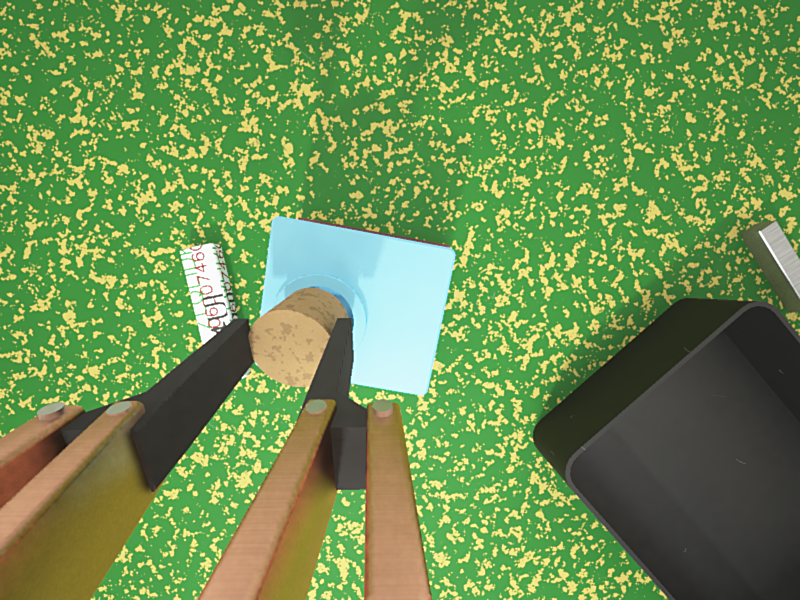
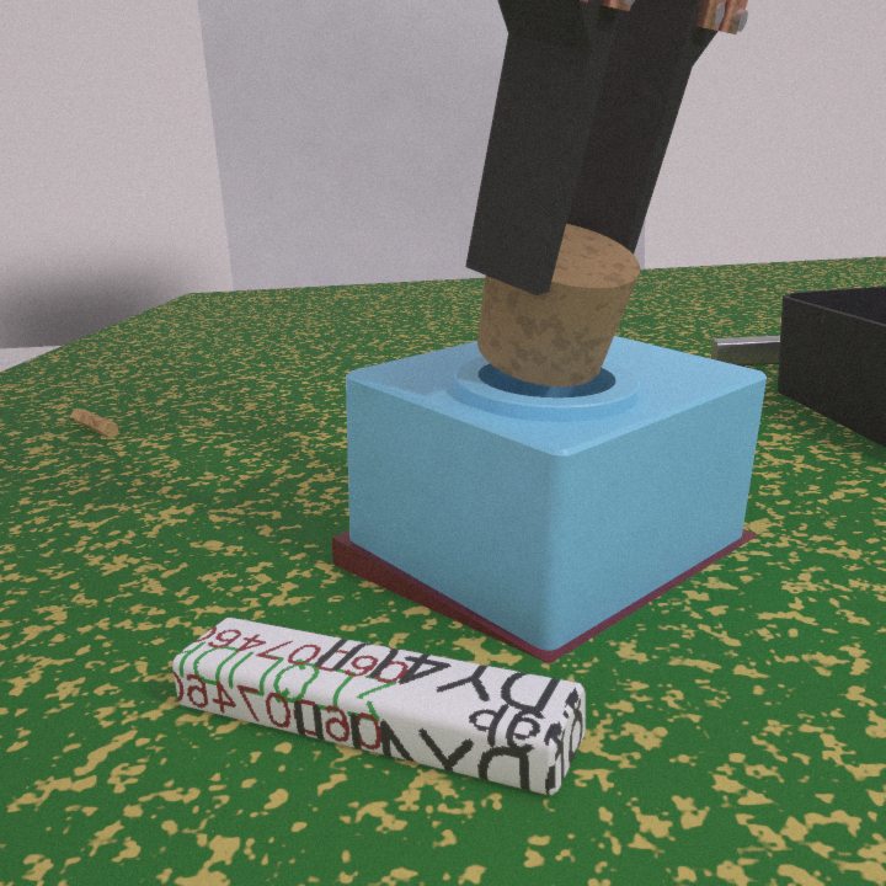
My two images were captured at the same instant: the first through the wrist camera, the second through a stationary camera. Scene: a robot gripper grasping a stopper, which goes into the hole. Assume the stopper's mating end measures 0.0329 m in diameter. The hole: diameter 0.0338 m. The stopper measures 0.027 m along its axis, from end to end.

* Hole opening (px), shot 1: (318, 321)
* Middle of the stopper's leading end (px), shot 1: (315, 318)
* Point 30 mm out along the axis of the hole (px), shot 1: (299, 338)
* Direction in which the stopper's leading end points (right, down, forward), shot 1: [0.12, -0.40, 0.91]
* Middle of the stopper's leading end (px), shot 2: (539, 351)
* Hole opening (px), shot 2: (546, 375)
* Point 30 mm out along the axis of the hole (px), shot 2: (554, 252)
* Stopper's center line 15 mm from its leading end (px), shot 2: (553, 297)
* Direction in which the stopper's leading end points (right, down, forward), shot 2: [-0.16, 0.80, 0.58]
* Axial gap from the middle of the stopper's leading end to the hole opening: 5.6 mm
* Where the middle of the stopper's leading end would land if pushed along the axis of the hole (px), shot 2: (538, 373)
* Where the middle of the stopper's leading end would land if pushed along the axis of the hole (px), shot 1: (318, 316)
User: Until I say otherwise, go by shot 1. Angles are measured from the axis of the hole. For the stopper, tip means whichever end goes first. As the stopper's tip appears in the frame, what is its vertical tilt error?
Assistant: Tip tilted up
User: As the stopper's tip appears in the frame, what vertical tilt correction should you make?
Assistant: Tip tilted down
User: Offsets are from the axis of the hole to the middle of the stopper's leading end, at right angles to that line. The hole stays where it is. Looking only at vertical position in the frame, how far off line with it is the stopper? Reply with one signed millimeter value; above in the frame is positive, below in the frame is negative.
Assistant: +2.5 mm
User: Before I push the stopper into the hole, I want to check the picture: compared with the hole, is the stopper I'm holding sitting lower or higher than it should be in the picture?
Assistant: higher
